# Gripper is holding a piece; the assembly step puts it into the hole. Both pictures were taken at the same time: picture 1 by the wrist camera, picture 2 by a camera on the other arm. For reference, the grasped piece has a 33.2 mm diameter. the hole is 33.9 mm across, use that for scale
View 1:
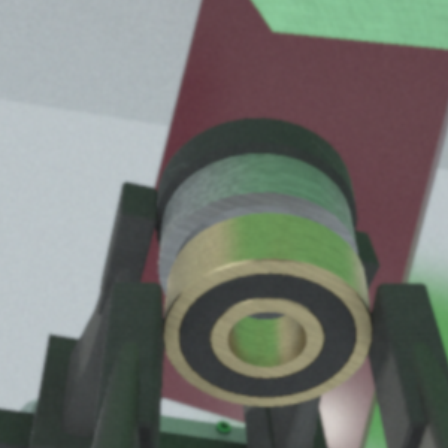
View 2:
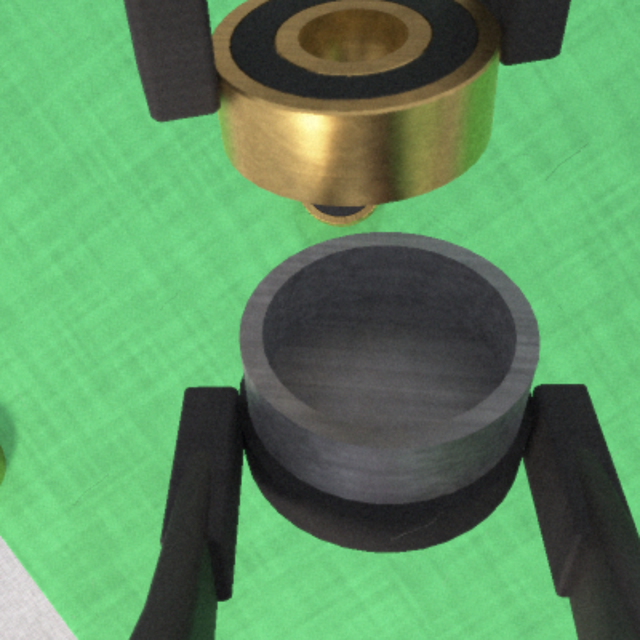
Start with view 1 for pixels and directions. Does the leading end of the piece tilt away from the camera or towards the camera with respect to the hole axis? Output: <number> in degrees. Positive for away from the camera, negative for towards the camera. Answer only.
2

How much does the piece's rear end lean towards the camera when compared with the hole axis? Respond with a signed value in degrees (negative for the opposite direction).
2

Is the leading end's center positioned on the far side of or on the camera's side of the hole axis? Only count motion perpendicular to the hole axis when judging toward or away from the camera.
camera's side

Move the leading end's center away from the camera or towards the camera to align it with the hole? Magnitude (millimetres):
14.9 mm away

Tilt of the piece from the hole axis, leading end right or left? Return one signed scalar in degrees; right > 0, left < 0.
2

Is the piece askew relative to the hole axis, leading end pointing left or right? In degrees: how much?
2° right

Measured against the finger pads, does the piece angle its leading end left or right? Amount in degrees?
2° right
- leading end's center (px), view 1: (265, 293)
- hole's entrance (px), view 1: (258, 272)
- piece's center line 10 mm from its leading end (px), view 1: (267, 335)
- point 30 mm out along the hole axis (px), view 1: (265, 389)
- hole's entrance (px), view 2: (388, 328)
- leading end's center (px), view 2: (355, 125)
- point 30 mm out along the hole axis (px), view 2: (401, 125)
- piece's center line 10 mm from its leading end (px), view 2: (353, 44)
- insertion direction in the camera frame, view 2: [0.02, 0.60, 0.80]
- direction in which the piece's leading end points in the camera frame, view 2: [0.05, 0.62, 0.78]
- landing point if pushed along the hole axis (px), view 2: (353, 257)
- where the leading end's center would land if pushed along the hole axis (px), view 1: (260, 213)
